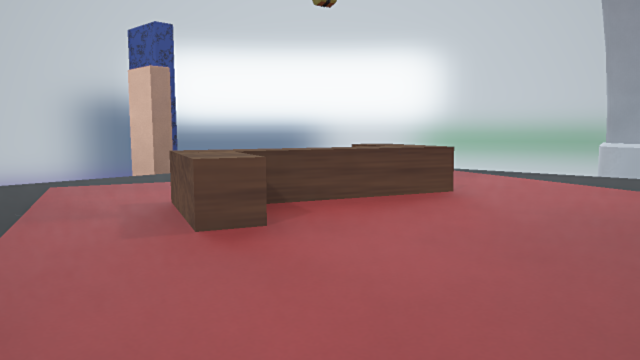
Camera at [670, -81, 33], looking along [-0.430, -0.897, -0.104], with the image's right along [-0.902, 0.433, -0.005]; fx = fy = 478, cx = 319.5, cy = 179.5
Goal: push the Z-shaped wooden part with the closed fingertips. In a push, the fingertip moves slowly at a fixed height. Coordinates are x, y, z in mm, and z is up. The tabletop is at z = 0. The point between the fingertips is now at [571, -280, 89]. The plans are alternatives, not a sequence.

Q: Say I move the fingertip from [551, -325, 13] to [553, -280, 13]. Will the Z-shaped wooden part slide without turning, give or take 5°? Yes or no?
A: No

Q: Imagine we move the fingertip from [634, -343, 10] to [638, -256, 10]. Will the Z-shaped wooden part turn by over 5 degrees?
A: Yes

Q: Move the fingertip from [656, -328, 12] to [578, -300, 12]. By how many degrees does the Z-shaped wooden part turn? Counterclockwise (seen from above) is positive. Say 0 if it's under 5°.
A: 9

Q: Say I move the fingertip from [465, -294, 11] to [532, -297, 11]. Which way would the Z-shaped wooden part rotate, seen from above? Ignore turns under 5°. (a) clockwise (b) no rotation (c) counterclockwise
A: b

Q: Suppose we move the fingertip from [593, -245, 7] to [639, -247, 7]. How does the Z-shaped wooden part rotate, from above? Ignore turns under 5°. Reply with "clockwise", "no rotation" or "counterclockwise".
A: clockwise

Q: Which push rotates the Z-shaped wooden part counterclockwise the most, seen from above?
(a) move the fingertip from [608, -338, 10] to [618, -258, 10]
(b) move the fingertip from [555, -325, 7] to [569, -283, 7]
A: (a)

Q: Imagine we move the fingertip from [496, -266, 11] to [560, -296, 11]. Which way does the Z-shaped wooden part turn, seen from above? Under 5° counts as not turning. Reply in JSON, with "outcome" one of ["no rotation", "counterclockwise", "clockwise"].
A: {"outcome": "counterclockwise"}

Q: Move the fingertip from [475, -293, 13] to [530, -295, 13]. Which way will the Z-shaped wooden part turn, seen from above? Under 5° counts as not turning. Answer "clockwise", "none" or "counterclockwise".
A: none

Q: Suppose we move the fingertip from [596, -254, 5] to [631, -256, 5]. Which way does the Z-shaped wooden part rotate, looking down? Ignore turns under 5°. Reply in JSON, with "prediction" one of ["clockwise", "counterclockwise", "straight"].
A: {"prediction": "clockwise"}
